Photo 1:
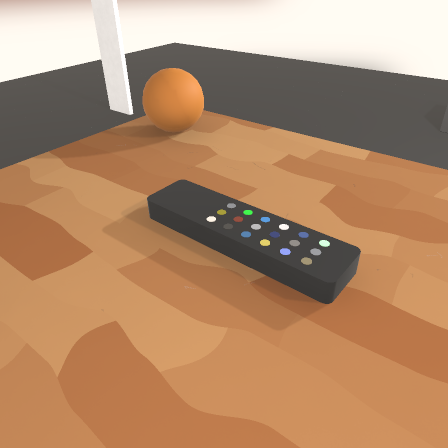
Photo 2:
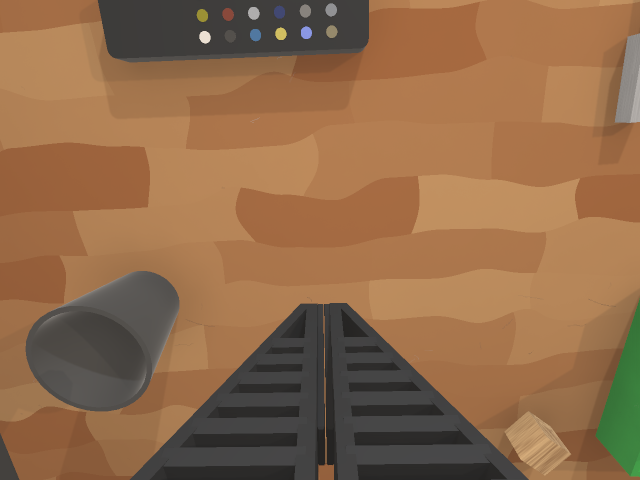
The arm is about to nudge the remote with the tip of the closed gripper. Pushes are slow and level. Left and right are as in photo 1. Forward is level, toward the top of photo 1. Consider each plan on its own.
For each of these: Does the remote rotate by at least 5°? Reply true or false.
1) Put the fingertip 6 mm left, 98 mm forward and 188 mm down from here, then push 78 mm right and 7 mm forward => true
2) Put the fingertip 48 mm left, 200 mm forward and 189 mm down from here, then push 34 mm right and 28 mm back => false
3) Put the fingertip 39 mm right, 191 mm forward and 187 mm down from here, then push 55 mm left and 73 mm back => true
